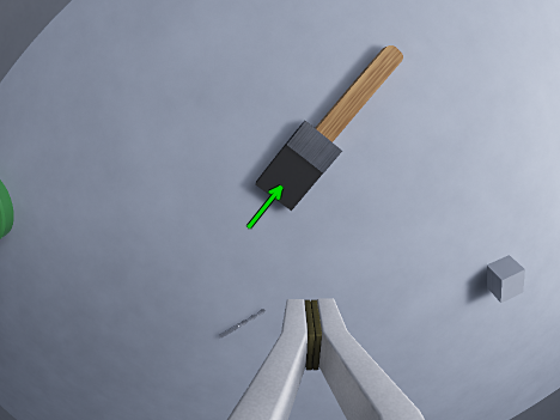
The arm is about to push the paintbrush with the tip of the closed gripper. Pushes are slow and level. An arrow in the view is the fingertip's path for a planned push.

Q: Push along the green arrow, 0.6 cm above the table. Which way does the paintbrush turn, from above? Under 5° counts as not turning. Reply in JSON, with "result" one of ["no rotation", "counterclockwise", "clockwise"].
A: {"result": "no rotation"}
